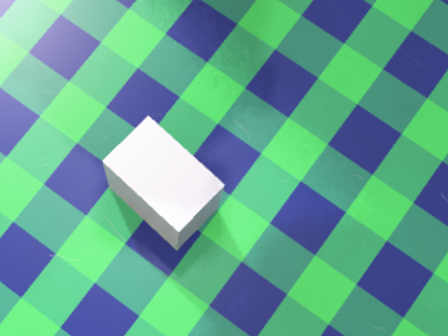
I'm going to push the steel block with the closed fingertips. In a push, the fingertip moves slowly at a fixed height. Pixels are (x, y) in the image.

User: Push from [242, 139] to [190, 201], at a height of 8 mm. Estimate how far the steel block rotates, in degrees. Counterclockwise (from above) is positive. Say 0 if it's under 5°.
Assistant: -22
